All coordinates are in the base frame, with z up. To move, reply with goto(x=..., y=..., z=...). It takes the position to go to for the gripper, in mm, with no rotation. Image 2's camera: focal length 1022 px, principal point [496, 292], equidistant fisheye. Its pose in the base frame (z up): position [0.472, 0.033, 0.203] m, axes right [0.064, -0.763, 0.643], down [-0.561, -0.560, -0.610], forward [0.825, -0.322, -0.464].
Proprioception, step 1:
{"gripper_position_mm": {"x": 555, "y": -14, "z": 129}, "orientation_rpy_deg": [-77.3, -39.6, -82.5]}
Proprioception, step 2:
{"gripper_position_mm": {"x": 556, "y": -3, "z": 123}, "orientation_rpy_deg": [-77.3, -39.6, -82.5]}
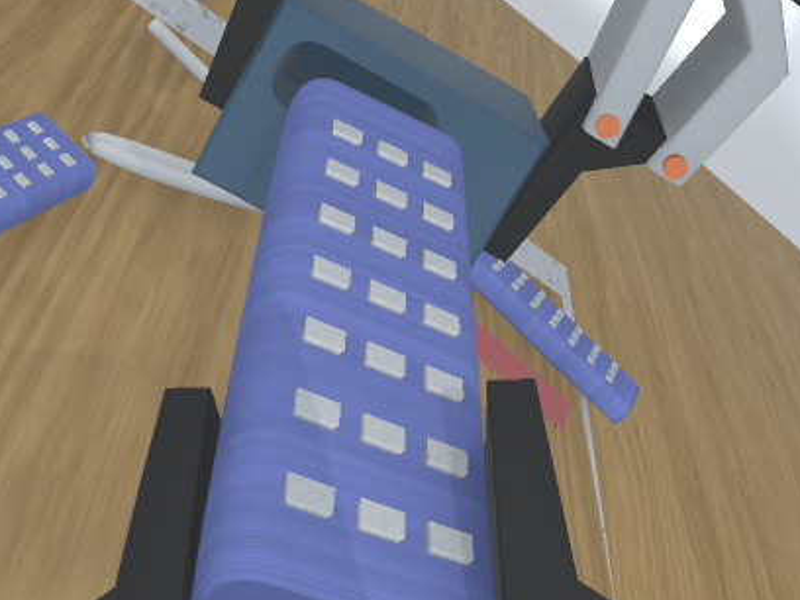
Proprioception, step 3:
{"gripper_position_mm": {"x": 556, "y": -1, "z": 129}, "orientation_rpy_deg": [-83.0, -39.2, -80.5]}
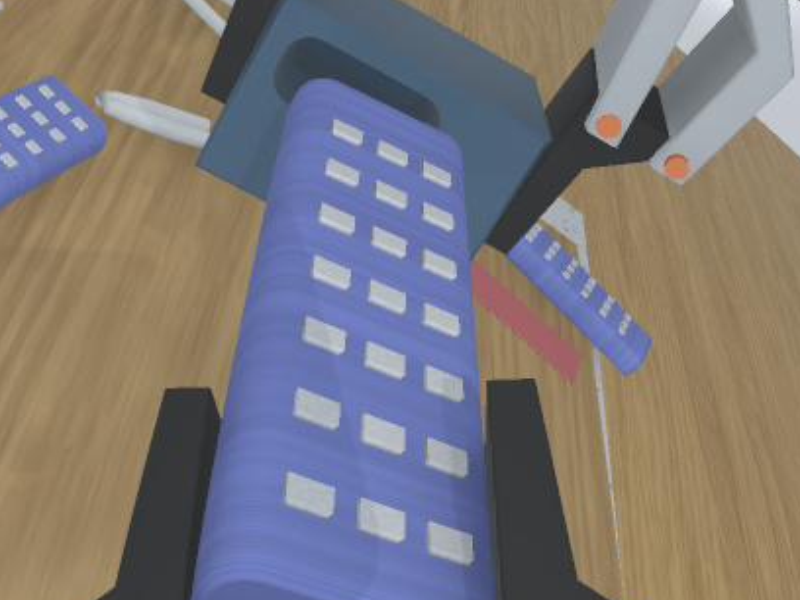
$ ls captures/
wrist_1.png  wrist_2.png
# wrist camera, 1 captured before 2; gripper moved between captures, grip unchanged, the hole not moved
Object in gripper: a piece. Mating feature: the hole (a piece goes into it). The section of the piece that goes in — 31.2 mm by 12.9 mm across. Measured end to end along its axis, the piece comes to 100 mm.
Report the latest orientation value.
[-83.0, -39.2, -80.5]
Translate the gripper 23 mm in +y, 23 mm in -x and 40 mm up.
goto(x=533, y=22, z=169)
